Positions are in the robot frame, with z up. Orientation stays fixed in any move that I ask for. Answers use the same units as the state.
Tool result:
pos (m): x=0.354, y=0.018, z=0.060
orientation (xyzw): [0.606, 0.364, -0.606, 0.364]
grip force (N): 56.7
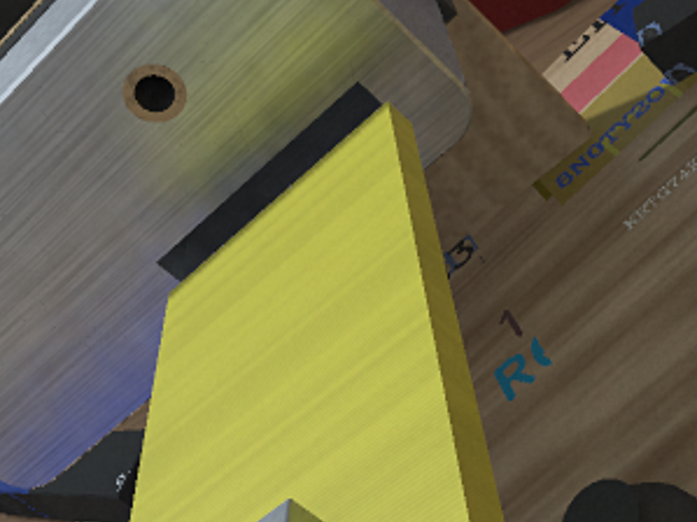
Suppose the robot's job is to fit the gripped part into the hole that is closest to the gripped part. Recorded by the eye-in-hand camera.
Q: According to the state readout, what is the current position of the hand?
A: x=0.354, y=0.018, z=0.060

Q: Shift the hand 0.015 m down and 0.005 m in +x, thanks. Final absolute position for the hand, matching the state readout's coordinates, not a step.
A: x=0.359, y=0.018, z=0.045
